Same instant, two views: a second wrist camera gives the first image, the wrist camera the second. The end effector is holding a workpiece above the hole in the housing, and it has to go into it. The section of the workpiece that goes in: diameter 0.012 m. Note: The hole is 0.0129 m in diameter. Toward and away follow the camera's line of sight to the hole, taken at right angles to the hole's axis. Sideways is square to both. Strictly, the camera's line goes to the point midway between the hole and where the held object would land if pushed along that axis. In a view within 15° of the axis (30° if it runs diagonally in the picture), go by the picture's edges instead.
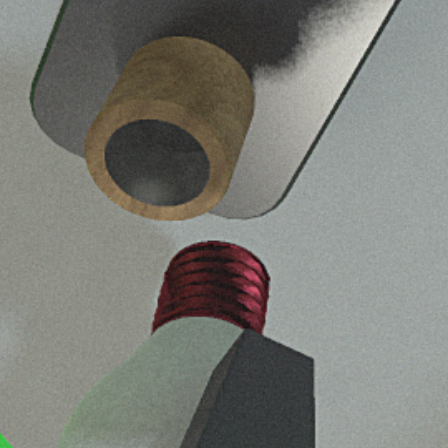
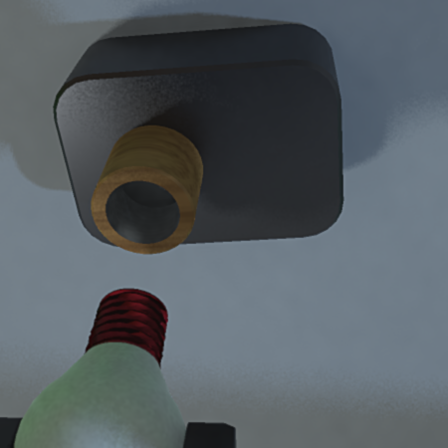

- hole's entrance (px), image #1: (157, 164)
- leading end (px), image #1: (218, 276)
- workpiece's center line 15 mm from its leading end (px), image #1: (199, 380)
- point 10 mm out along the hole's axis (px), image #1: (134, 214)
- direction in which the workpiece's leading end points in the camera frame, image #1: [-0.02, -0.57, 0.82]
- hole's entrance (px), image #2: (142, 213)
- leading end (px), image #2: (133, 311)
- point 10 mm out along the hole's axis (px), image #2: (132, 246)
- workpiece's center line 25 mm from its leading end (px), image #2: (104, 443)
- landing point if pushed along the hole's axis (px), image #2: (145, 266)
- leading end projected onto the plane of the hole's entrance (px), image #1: (239, 210)
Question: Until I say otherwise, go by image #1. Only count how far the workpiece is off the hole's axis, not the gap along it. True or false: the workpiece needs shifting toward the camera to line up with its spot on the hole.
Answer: True
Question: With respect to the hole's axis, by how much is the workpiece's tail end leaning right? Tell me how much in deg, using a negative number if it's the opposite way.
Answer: 5.2
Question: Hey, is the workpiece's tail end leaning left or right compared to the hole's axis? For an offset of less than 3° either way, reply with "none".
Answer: right
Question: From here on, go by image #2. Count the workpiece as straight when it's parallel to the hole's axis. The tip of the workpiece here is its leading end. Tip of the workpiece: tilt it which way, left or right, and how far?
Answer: 1.6° to the right
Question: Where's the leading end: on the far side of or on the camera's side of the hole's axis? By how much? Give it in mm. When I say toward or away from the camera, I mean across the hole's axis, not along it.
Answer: far side, 11 mm
